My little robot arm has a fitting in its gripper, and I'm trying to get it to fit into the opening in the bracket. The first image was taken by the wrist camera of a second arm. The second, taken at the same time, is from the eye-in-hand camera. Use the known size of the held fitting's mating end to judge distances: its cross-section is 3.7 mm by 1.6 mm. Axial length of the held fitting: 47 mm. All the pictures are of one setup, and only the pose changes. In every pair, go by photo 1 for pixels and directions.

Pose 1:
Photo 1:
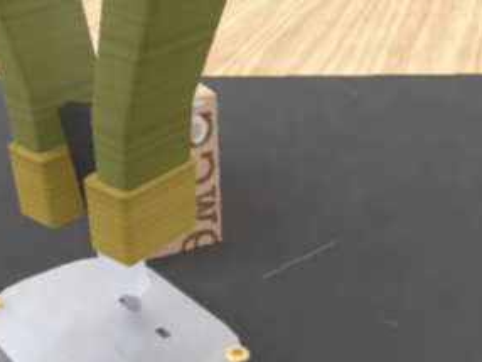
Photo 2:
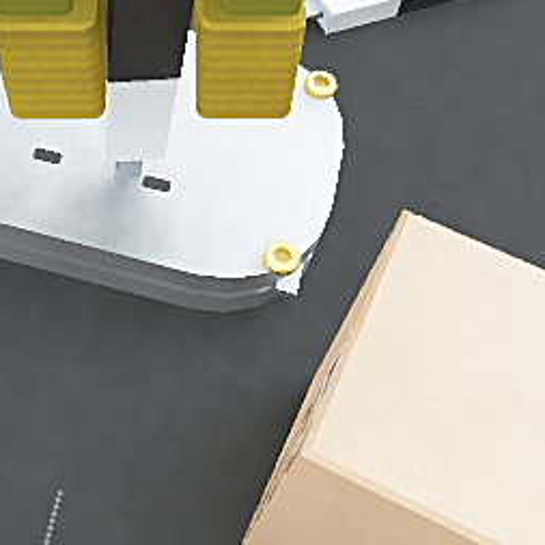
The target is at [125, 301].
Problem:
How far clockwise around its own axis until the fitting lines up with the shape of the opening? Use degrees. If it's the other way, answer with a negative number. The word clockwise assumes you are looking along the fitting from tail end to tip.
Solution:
27
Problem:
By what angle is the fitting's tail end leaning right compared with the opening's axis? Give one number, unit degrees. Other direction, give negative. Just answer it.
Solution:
-5
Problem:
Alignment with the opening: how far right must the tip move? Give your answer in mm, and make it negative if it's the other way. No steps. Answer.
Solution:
-1.9
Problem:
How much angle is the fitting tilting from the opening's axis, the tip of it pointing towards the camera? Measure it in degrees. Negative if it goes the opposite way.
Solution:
-1
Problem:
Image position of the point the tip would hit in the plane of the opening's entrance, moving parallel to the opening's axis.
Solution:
[134, 309]

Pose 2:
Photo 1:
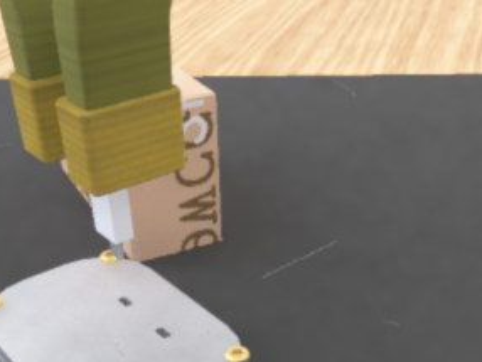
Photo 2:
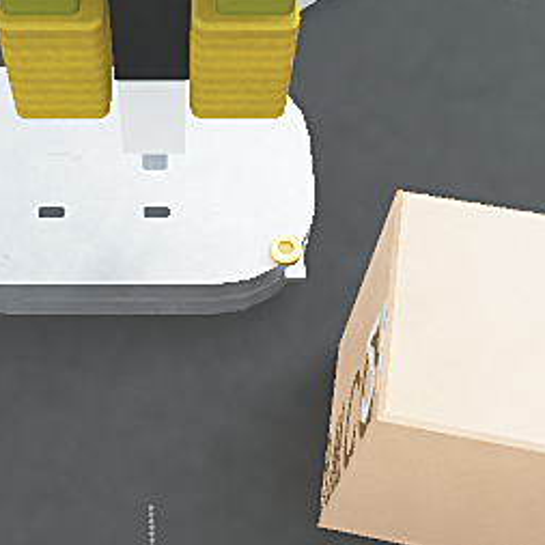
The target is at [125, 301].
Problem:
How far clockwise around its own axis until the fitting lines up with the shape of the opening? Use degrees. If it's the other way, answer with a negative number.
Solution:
0
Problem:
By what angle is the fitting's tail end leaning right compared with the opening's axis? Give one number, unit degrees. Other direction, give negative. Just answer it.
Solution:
0
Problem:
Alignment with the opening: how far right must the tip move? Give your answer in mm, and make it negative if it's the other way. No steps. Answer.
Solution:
0.0
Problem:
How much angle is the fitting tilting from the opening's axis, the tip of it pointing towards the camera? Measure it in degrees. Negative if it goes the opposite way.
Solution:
0
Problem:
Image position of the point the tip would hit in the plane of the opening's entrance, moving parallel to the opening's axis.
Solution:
[125, 301]

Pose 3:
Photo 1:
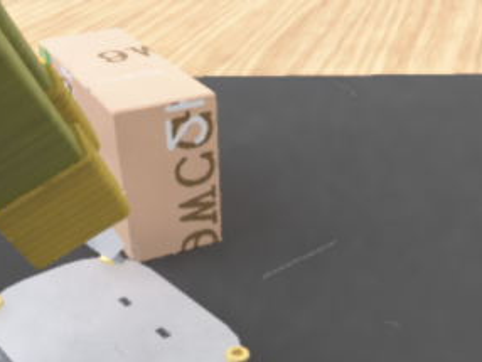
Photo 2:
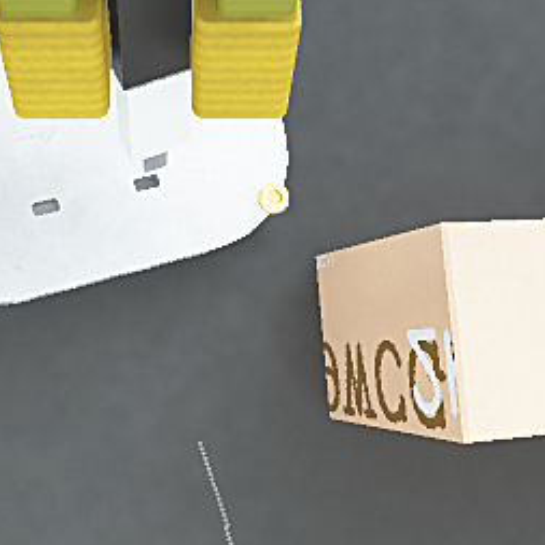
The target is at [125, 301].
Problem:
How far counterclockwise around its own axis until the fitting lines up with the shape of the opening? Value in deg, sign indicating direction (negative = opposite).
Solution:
-5
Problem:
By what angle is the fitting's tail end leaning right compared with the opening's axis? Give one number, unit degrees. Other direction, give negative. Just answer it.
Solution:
-22
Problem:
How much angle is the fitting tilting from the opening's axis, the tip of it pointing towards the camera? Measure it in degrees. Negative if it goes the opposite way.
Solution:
-18
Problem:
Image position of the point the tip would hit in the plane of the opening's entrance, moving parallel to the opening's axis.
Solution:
[125, 304]

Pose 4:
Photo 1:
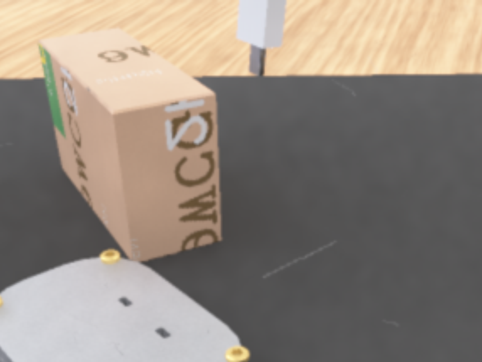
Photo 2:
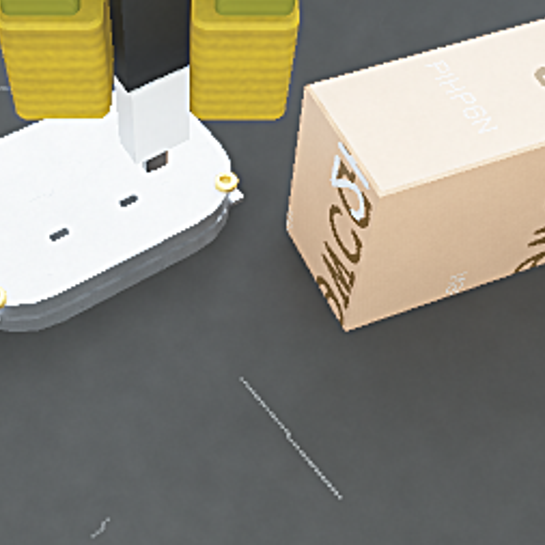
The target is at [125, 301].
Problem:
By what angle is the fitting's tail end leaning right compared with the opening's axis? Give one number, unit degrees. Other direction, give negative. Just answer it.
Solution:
5
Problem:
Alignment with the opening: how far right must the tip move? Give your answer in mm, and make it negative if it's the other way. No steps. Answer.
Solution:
-32.9
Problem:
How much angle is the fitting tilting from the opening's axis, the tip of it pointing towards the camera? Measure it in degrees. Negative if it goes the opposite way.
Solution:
1
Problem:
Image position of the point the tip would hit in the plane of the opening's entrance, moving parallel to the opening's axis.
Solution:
[255, 274]
